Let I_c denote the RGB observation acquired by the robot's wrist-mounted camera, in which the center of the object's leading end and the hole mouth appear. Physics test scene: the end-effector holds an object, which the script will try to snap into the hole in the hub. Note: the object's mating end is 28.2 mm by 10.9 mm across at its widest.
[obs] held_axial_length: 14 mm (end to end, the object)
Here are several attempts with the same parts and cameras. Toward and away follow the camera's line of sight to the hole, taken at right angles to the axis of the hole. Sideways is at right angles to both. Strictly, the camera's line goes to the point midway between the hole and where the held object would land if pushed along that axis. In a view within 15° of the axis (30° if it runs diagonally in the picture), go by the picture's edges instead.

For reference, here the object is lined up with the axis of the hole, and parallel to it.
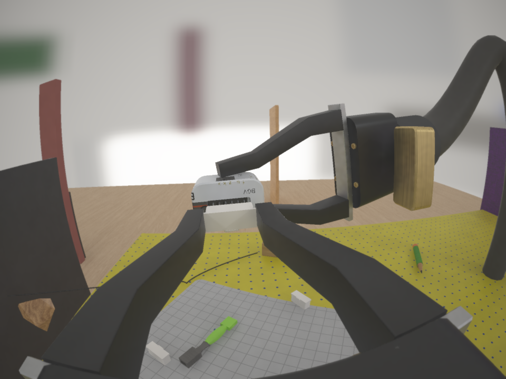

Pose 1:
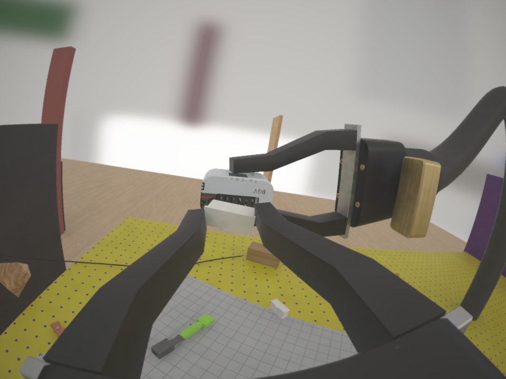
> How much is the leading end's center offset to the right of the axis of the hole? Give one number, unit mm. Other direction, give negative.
-3

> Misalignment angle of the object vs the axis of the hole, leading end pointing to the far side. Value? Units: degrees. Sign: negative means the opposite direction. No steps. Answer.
-1

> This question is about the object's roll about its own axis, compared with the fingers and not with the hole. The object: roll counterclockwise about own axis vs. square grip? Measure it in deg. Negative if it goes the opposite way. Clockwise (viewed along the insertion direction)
-13

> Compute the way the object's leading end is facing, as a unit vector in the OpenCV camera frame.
[0.14, -0.30, 0.94]

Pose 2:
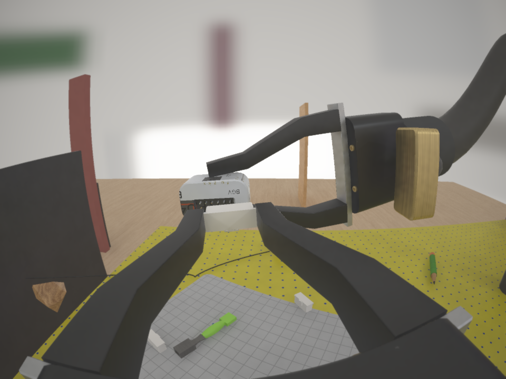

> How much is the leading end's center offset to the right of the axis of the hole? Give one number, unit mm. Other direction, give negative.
11

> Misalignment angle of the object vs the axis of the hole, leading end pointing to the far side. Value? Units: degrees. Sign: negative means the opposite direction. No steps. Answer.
4

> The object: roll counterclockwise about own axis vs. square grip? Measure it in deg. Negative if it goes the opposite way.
0

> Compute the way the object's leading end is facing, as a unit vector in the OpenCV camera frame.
[-0.13, -0.25, 0.96]

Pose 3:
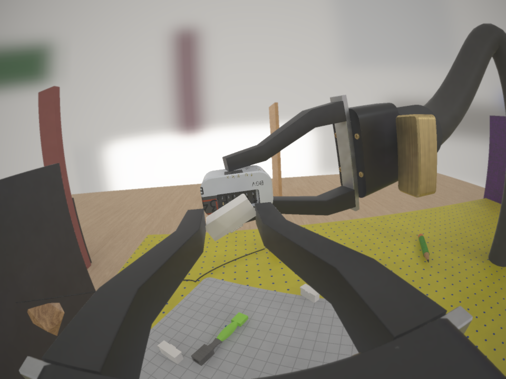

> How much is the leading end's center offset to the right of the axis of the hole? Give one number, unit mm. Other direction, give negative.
-7

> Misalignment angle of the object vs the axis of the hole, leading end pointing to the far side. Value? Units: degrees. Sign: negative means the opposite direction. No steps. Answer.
-1

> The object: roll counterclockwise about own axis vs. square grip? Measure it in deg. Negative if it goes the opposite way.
28

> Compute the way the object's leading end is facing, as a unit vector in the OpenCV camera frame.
[-0.15, -0.27, 0.95]

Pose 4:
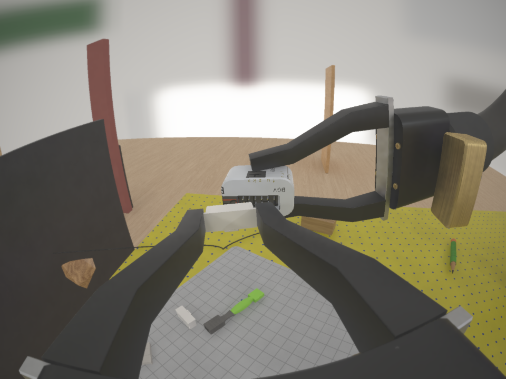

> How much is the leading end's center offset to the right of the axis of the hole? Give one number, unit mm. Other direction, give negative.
-16

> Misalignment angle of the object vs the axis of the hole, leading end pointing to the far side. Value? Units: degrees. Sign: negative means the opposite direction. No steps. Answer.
14

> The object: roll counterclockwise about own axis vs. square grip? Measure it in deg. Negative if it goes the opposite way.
0

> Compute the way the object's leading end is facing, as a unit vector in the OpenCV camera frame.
[-0.13, -0.25, 0.96]
